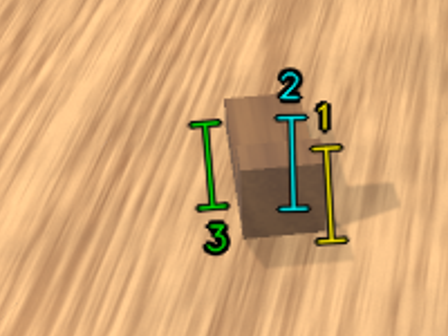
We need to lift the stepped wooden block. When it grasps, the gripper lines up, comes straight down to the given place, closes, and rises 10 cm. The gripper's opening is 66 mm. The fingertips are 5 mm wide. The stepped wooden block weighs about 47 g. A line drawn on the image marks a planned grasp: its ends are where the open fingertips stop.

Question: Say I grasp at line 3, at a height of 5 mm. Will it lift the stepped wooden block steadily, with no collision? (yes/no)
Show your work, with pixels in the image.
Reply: Open fingertips: (205, 124) and (212, 207)
Way in: clear.
Between the pads: nothing. They close 8 mm to the side of it.
Answer: no
